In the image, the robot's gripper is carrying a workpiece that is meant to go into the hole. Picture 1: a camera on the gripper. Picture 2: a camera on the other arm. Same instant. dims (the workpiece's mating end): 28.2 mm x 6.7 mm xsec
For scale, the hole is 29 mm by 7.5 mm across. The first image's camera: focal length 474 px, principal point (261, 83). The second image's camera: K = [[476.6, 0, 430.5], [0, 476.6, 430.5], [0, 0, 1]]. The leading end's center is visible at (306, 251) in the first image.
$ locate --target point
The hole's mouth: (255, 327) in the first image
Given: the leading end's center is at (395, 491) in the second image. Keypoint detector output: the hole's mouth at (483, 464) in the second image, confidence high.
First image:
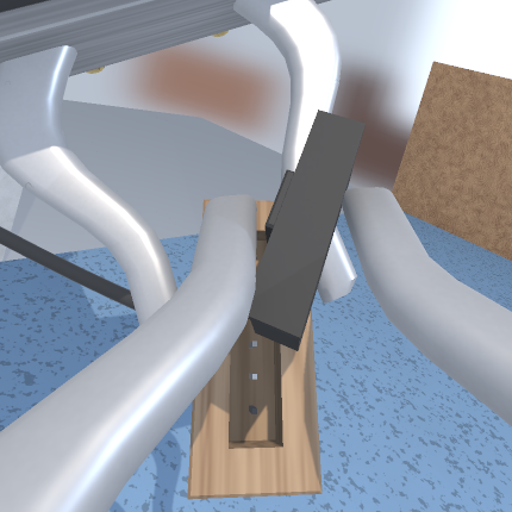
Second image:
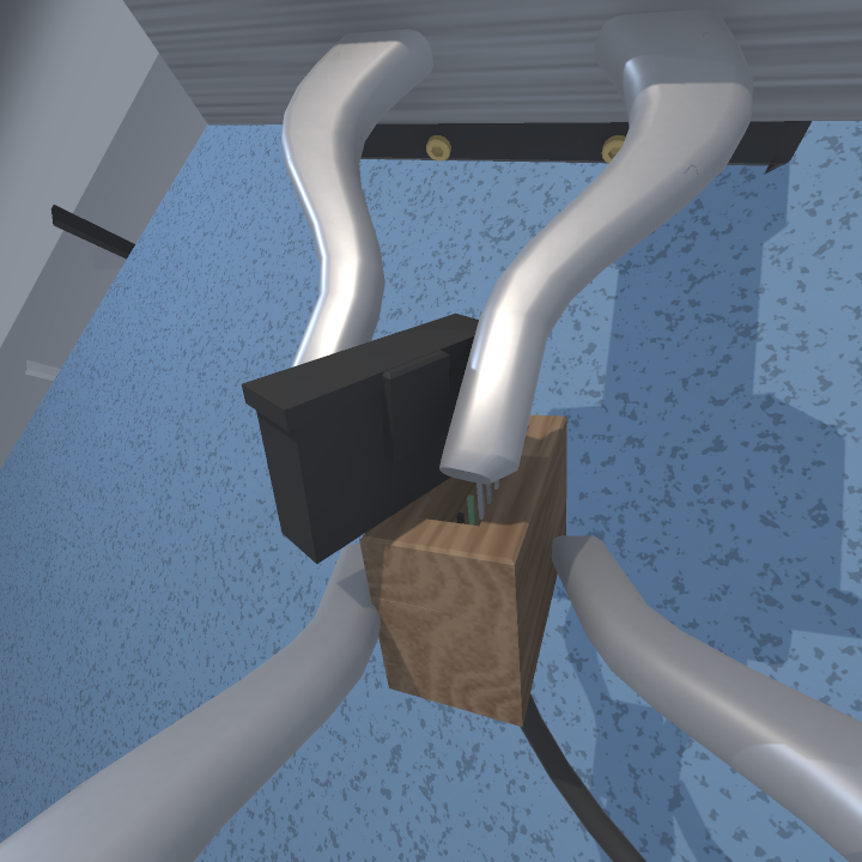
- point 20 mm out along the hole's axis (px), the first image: (273, 315)
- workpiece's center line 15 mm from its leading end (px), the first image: (309, 217)
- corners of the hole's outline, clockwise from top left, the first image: (232, 229), (277, 230), (283, 447), (228, 448)
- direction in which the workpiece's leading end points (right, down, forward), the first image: [0.05, 0.59, 0.81]
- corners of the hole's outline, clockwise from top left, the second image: (485, 423), (530, 425), (479, 526), (418, 517)
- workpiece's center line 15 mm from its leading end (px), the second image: (390, 383)
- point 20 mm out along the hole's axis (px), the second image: (472, 320)
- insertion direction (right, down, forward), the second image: [0.11, 0.92, 0.38]
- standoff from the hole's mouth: 1.1 mm
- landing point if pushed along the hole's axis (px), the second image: (396, 498)
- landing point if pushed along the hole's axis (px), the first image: (305, 252)
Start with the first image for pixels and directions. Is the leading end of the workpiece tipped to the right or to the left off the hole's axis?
right
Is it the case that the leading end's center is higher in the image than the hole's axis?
yes
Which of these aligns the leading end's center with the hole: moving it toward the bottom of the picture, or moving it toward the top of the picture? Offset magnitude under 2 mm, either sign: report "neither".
down
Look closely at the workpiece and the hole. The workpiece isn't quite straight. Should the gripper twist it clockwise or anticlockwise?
anticlockwise
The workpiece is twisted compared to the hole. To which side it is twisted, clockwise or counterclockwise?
Clockwise
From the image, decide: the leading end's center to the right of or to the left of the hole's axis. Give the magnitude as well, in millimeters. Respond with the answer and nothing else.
right, 8.1 mm
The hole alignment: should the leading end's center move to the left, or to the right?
left
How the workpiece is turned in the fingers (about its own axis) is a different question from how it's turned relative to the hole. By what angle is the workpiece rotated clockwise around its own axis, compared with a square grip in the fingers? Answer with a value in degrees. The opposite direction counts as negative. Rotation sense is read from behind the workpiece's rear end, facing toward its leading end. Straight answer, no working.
24
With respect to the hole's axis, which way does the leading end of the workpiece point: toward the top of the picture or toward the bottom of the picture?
down
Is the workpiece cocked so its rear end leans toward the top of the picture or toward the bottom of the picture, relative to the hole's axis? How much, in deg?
up, 5°
